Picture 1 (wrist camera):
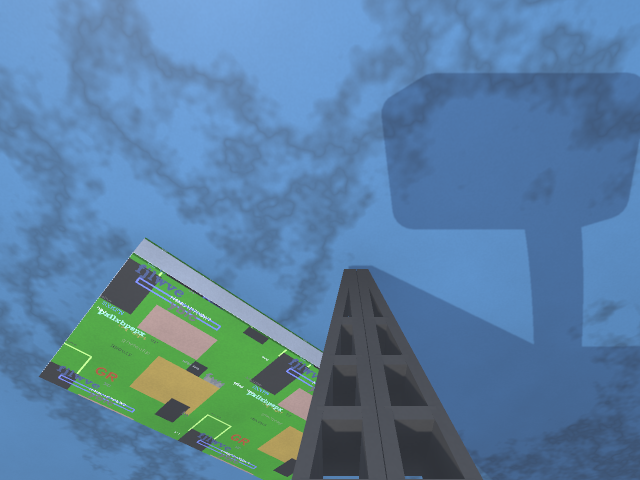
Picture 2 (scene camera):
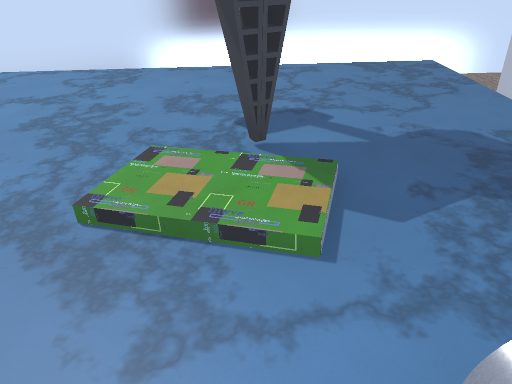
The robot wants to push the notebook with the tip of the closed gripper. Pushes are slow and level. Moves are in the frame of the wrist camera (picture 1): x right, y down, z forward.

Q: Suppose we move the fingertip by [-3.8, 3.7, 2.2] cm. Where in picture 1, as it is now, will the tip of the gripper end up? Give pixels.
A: [259, 361]

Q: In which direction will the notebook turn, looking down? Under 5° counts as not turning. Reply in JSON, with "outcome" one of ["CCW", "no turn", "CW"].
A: {"outcome": "no turn"}

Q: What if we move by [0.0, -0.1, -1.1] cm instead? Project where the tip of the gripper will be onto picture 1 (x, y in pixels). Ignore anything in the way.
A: [358, 279]
